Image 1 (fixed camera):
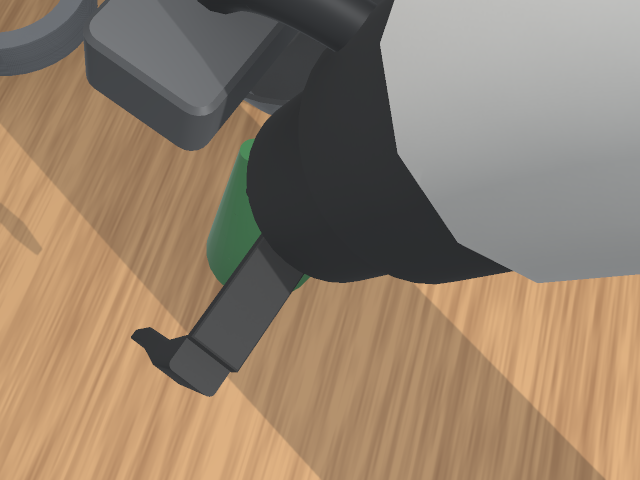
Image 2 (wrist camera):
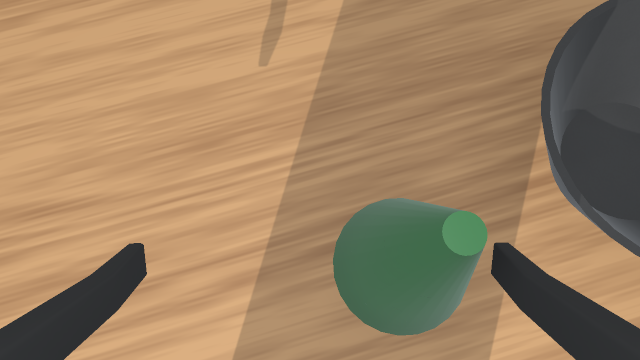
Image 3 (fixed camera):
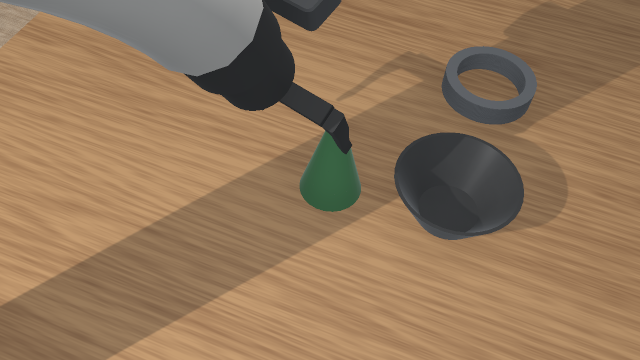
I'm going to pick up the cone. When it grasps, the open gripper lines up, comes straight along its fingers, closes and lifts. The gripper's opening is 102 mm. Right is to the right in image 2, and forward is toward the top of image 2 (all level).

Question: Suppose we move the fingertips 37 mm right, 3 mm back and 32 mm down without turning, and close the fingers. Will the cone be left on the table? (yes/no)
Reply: no

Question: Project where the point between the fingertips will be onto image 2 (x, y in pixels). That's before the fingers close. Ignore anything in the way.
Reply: (421, 274)
